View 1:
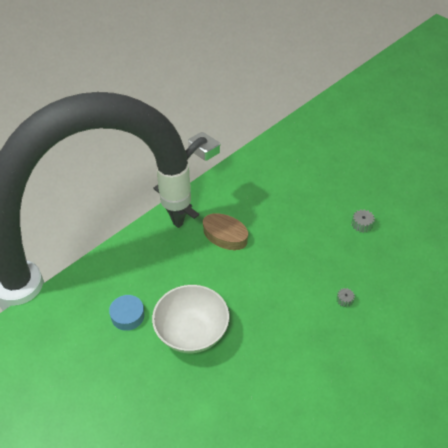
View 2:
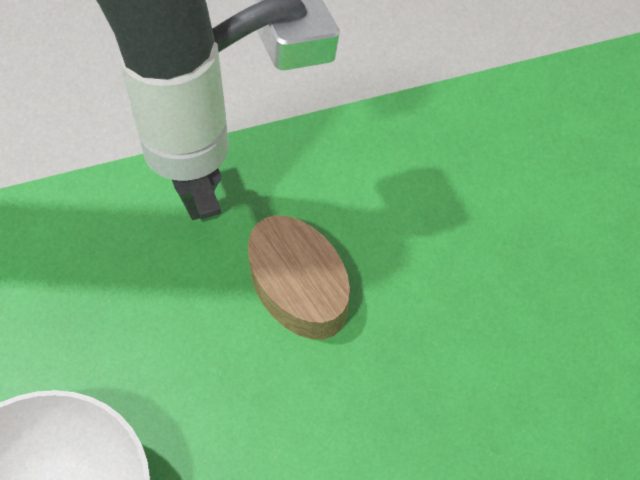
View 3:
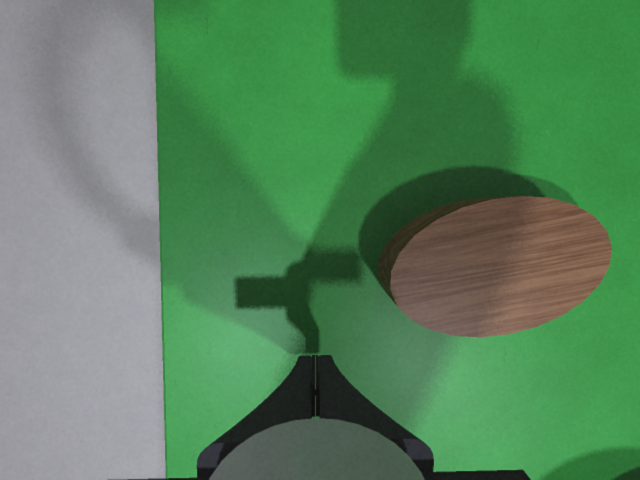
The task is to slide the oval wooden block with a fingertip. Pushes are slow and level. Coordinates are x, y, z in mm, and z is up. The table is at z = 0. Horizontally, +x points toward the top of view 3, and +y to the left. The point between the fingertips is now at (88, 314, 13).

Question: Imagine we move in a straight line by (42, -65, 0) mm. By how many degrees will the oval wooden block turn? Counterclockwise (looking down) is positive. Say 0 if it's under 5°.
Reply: 0
